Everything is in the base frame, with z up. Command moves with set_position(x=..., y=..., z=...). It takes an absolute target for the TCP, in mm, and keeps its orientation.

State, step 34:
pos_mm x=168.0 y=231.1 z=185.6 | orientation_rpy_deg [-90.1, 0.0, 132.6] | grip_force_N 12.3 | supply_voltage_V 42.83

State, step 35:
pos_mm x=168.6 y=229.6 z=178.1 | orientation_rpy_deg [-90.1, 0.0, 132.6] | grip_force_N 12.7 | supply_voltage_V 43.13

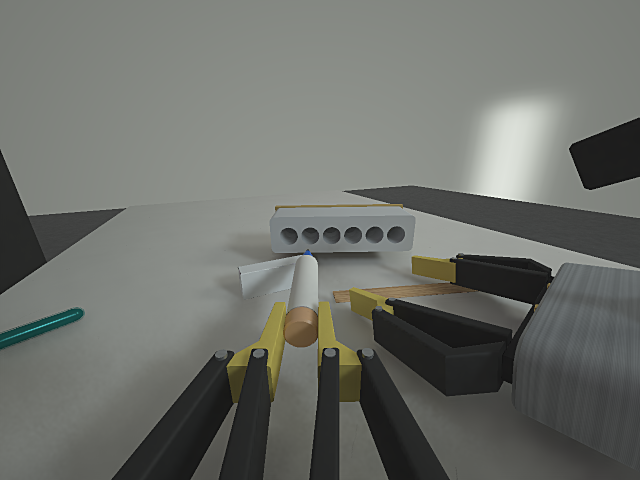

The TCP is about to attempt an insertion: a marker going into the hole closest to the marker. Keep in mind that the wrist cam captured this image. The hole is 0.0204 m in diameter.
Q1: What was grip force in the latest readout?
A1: 12.7 N
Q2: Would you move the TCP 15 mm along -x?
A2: set_position(x=153.6, y=229.6, z=178.1)
